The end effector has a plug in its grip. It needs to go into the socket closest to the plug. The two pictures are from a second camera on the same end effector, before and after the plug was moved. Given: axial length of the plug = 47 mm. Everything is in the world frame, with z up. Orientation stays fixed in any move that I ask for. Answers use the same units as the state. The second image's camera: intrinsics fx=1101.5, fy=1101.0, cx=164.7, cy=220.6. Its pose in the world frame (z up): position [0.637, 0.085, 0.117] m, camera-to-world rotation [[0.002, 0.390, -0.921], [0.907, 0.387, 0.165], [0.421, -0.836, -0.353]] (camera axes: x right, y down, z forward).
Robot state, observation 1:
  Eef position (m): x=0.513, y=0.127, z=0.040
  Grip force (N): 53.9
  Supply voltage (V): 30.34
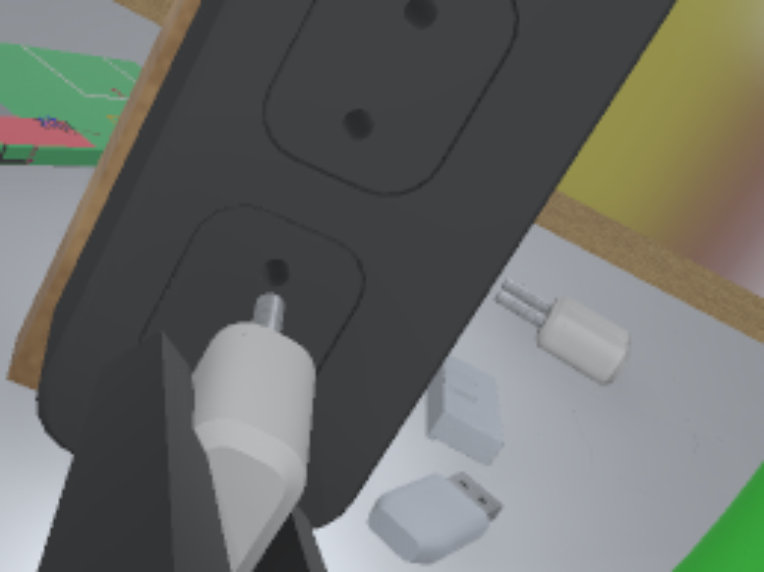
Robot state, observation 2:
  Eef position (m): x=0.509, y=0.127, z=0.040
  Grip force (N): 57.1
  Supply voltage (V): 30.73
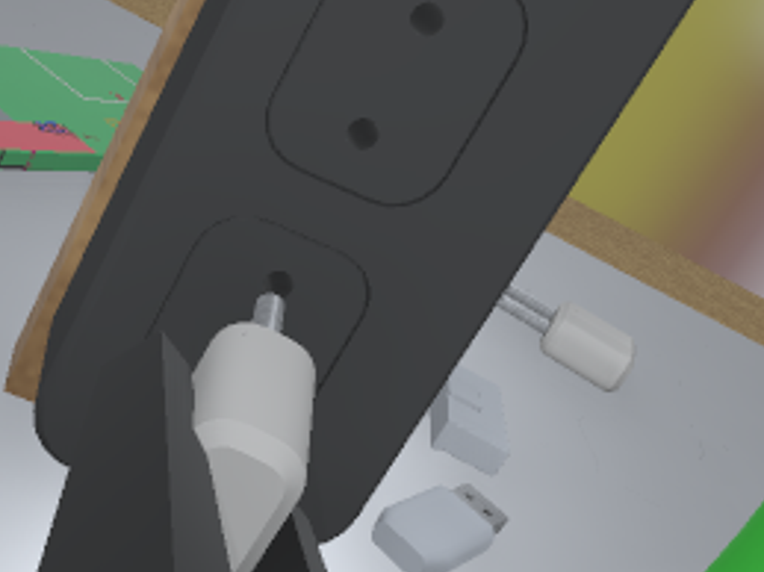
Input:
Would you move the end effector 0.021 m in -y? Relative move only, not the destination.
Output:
x=0.000, y=-0.021, z=0.000
